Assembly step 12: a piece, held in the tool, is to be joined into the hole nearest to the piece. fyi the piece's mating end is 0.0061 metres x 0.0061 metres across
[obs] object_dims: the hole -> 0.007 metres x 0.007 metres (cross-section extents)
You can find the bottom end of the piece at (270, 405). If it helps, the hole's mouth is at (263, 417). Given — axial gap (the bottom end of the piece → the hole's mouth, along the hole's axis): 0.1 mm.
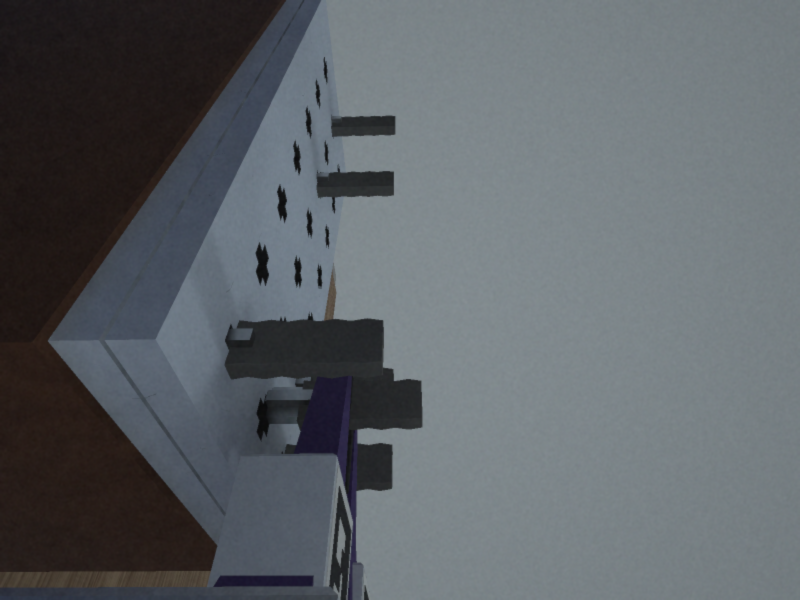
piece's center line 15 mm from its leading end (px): (356, 404)
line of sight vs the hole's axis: 73 degrees
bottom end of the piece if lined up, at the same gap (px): (264, 417)
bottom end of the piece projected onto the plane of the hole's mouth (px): (269, 405)

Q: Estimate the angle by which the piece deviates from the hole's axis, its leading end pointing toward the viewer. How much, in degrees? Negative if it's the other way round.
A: 0

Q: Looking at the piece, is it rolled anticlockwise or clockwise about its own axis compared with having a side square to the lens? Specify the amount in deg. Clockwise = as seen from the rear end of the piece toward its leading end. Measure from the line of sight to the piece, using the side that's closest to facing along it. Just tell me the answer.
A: 34 degrees clockwise

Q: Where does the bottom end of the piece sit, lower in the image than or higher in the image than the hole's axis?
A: higher

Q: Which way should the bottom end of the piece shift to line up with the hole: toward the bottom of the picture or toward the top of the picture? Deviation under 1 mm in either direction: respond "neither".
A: down

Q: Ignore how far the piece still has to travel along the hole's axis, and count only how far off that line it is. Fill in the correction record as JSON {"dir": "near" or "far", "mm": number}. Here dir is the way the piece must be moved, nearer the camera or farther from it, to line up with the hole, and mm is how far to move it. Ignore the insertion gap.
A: {"dir": "near", "mm": 2.9}

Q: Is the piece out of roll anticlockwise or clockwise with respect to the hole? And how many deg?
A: 0 degrees

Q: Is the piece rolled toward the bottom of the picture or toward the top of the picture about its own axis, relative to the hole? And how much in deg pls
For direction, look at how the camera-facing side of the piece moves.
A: 0 degrees
